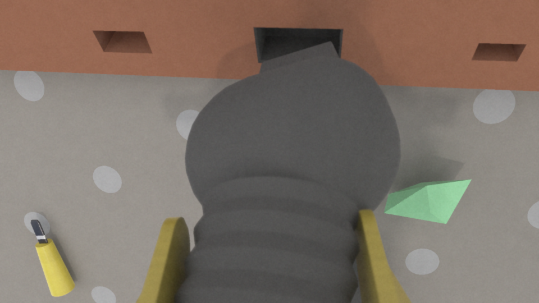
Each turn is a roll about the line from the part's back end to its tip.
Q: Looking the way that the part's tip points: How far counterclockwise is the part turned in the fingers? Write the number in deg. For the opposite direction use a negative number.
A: 25

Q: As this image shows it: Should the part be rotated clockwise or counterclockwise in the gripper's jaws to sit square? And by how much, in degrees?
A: clockwise, 25°

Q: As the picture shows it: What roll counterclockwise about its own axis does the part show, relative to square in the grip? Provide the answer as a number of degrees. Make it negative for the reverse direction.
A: 25

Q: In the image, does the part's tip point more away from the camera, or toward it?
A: away
